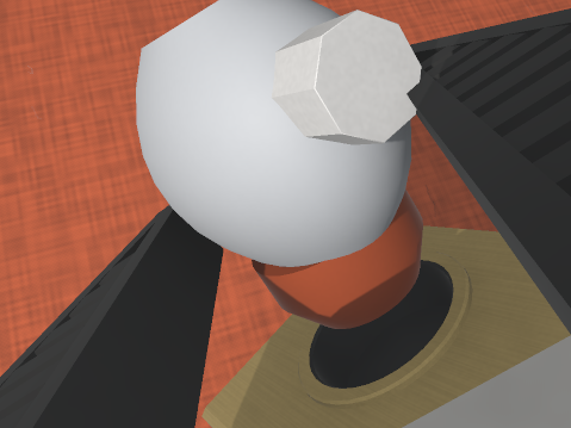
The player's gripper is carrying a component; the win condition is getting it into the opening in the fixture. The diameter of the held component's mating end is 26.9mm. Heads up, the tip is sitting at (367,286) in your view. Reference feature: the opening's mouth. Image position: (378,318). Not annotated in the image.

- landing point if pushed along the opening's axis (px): (393,321)

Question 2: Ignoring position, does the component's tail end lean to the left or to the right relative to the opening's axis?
right

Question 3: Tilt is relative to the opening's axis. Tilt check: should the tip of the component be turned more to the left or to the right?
right
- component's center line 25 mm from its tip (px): (289,163)
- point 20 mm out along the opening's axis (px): (312,232)

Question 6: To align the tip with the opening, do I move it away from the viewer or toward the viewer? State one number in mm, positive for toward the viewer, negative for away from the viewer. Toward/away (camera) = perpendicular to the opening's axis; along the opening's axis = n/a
-4
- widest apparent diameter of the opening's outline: 163 px
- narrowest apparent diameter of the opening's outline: 89 px
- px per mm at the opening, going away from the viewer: 3.1

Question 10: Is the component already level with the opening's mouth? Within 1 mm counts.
no
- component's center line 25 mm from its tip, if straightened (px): (279,169)

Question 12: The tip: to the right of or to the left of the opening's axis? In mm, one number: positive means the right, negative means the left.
2

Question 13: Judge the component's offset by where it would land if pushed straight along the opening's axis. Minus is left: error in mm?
2 mm
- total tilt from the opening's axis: 4°
